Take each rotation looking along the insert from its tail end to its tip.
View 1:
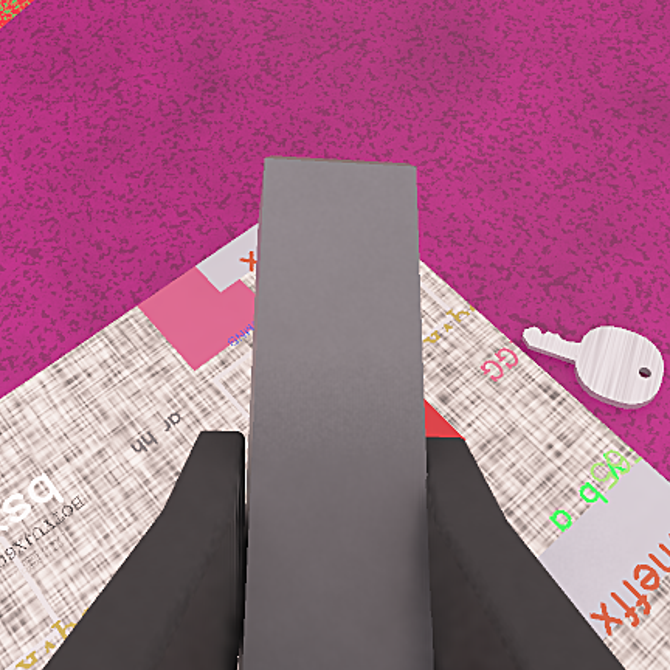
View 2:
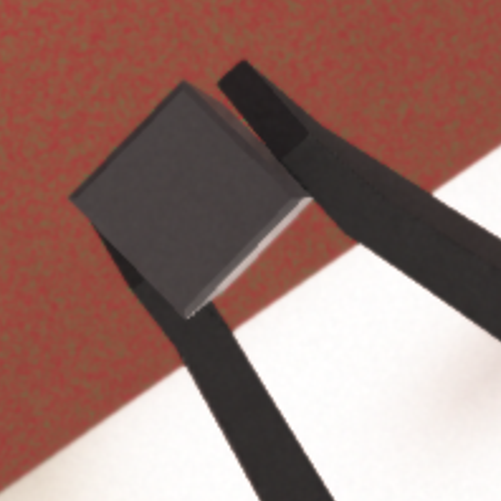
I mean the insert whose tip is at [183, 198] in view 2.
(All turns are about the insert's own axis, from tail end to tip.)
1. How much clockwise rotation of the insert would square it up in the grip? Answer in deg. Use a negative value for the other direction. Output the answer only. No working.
-4
